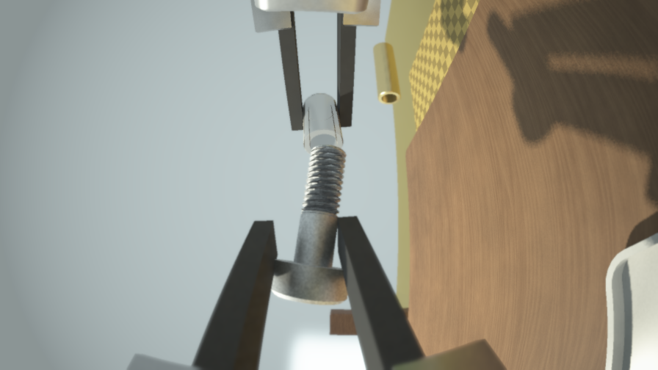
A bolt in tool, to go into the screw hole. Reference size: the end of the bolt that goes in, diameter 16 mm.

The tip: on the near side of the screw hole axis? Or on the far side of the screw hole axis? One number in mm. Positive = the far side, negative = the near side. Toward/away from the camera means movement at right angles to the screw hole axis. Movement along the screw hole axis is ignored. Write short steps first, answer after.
Tip at [328, 152], screw hole at [323, 144]
Gap along the axis ≈ 27.1 mm
Pushed straight in, it lands at [324, 114]
Its miss has a component of 29.2 px to the near side
Scale that way ≈ 1.34 px/mm
Offset = 29.2 / 1.34 = 21.8 mm
=> -21.8

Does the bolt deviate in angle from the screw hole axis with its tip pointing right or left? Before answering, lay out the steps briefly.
Tip at [328, 152]
50 mm back along its center line: [312, 267]
If it were straight, that would be at [341, 263]
The difference has a component of 31.2 px left
At about 2.74 px/mm, that's 31.2 / 2.74 = 11.4 mm
Its tail end leans asin(11.4 / 50) = 13° that way, so its tip points right
=> right

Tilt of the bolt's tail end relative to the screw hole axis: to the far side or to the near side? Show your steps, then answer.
If it were straight, the bolt would be seen about 47° from end-on
It's seen about 65° from end-on
Its tail end leans 65 - 47 = 18° to the far side, so its tip points to the near side
=> far side

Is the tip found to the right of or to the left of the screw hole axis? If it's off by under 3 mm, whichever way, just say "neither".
neither
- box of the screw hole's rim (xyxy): [309, 134, 337, 153]
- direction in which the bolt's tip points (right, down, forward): [0.13, -0.95, 0.30]
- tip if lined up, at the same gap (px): [327, 181]
